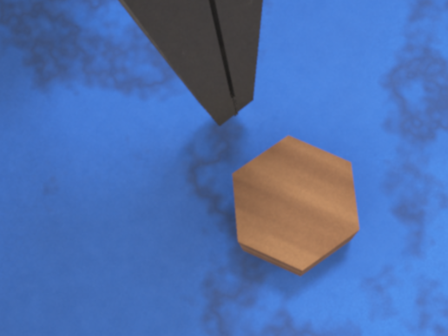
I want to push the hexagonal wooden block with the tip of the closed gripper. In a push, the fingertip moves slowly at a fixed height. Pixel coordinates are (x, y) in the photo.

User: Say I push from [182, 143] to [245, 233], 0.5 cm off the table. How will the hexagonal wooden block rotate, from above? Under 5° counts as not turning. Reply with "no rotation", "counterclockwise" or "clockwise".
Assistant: counterclockwise

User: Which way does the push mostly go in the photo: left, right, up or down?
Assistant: down
